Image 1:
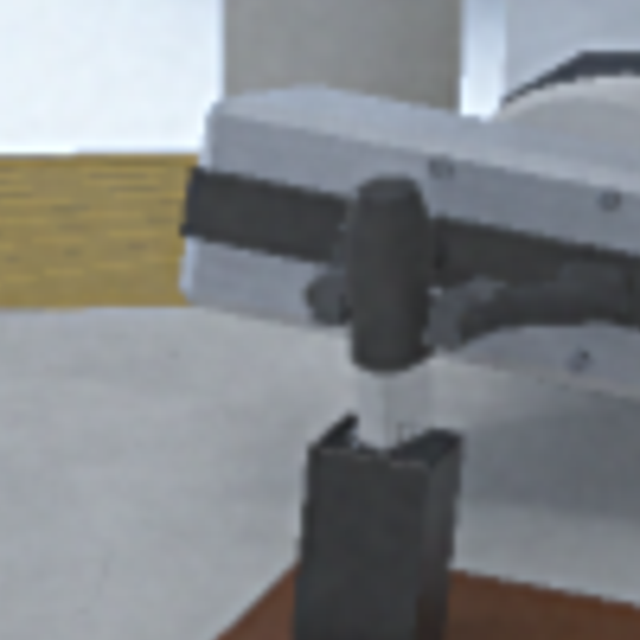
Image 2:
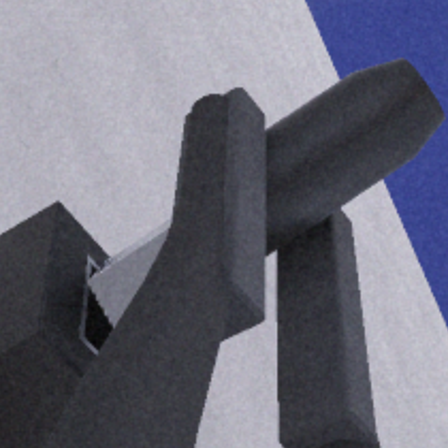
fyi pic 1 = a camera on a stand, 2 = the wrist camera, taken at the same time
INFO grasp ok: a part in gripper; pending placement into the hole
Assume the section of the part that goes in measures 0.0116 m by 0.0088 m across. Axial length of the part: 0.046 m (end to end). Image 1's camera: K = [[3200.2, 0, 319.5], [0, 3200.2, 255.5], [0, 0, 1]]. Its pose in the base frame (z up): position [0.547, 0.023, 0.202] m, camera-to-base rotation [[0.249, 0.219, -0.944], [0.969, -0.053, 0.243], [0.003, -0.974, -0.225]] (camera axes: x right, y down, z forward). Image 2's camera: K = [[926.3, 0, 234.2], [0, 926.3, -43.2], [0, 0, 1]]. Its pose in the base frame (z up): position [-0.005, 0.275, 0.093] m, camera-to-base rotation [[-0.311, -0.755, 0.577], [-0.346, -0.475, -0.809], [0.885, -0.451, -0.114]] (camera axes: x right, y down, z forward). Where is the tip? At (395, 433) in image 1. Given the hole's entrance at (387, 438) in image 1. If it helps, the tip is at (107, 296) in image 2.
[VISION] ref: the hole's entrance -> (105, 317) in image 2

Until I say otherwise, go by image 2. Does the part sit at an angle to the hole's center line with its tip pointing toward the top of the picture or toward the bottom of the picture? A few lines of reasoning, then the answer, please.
Tip at (107, 296)
30 mm back along its center line: (312, 161)
If it were straight, that would be at (317, 178)
The difference has a component of 18.3 px toward the top of the picture
At about 8.48 px/mm, that's 18.3 / 8.48 = 2.2 mm
Its tail end leans asin(2.2 / 30) = 4° that way, so its tip points toward the bottom of the picture
=> Down
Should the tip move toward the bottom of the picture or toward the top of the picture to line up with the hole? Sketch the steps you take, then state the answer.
Tip at (107, 296), hole at (105, 317)
Gap along the axis ≈ 1.5 mm
Pushed straight in, it lands at (98, 302)
Its miss has a component of 16.5 px toward the top of the picture
Scale that way ≈ 8.47 px/mm
Offset = 16.5 / 8.47 = 1.9 mm
=> Down
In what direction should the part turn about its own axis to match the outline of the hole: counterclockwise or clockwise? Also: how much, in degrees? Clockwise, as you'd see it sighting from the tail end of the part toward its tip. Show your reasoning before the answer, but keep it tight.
Across its tip, its midline runs from (89, 265) to (126, 328)
Matched to the hole, that would run from (88, 272) to (126, 320)
So it's rolled about 29° clockwise
=> 29° counterclockwise
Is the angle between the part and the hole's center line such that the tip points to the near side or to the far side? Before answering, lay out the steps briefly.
If it were straight, the part would be seen about 65° from end-on
It's seen about 77° from end-on
Its tail end leans 77 - 65 = 12° to the far side, so its tip points to the near side
=> Near side
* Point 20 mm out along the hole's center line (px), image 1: (397, 328)
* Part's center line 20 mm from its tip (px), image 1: (391, 330)
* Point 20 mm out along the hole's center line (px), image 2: (243, 239)
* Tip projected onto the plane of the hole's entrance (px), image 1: (394, 441)
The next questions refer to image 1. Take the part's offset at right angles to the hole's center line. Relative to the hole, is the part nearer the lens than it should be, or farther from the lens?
Nearer
